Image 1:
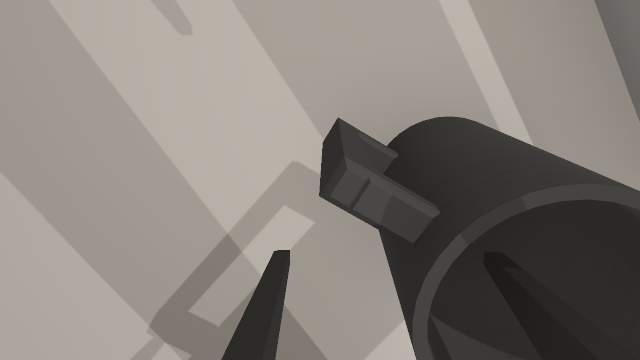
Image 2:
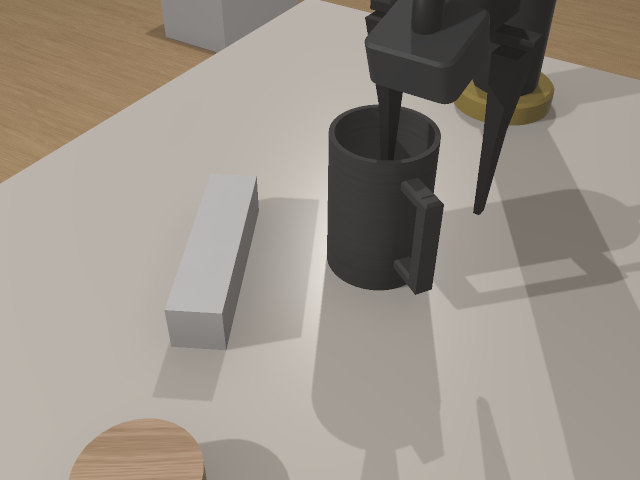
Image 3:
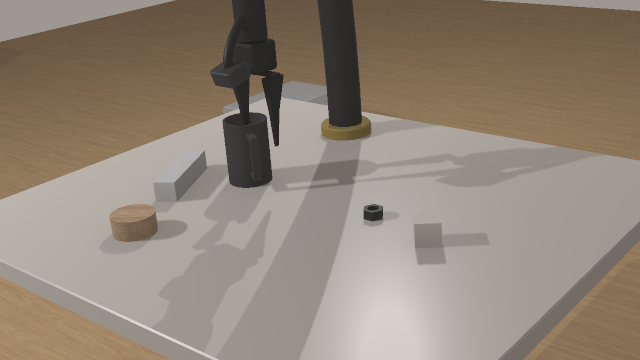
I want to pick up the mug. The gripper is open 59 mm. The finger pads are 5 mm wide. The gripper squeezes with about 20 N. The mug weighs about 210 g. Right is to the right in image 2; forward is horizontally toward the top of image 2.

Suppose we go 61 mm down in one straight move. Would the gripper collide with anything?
No.
